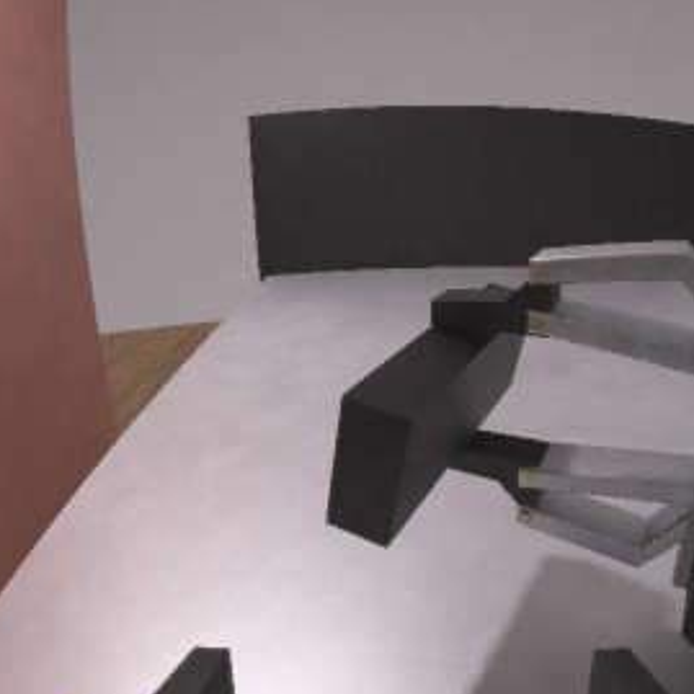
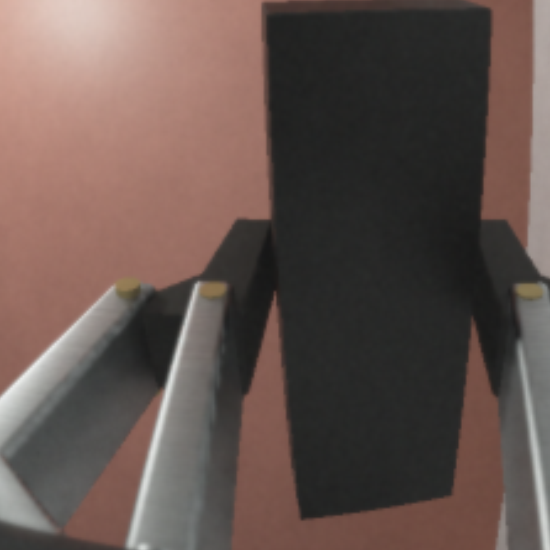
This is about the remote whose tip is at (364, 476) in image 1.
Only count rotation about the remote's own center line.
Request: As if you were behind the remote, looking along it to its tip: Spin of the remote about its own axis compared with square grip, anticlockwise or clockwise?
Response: anticlockwise
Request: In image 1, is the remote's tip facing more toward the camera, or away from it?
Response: toward
